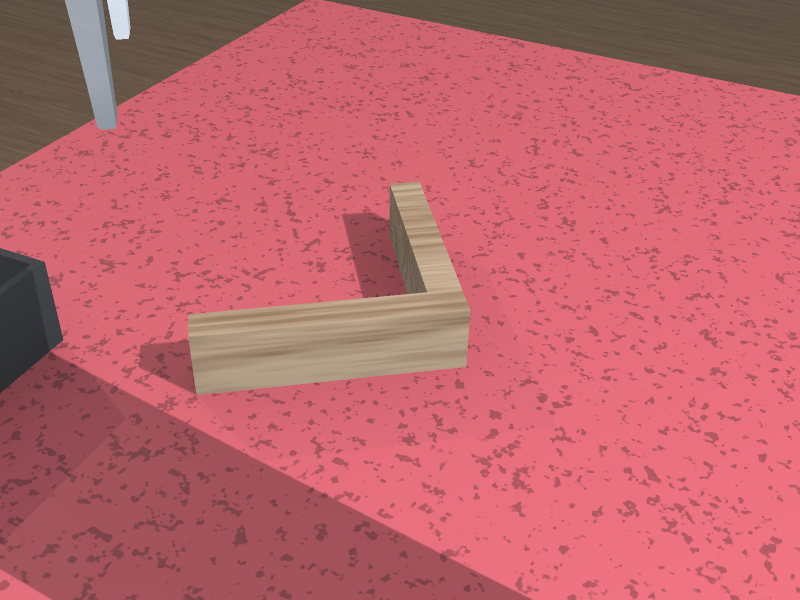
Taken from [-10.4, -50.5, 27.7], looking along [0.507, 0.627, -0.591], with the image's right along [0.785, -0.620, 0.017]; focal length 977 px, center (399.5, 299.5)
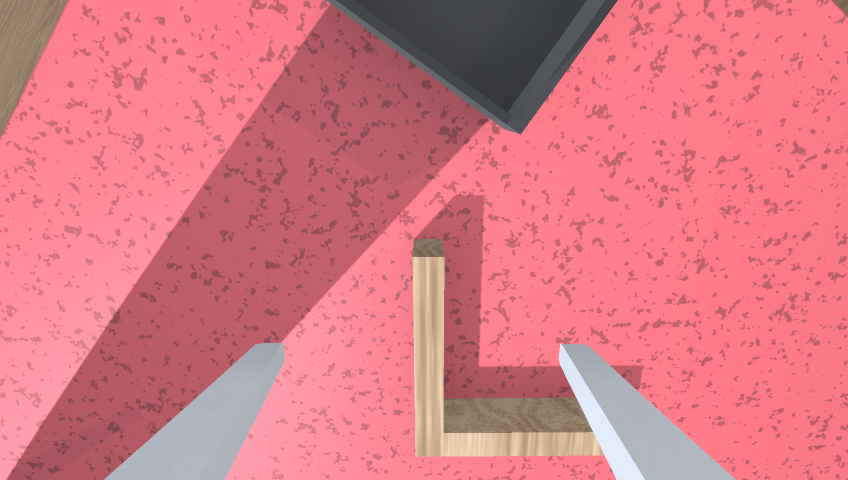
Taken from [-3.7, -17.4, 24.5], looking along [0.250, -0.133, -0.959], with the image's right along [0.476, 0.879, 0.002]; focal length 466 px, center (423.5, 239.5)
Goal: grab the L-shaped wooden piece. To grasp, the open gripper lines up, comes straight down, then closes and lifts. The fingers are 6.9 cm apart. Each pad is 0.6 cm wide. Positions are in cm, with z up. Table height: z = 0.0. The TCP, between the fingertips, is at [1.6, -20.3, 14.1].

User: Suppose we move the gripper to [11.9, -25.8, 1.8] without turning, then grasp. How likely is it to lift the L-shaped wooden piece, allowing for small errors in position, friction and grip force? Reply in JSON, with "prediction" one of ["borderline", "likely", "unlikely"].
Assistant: {"prediction": "unlikely"}

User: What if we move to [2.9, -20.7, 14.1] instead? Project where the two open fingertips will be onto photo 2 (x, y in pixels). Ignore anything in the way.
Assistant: [298, 399] and [564, 399]

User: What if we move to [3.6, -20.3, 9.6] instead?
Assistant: [352, 331] and [547, 332]
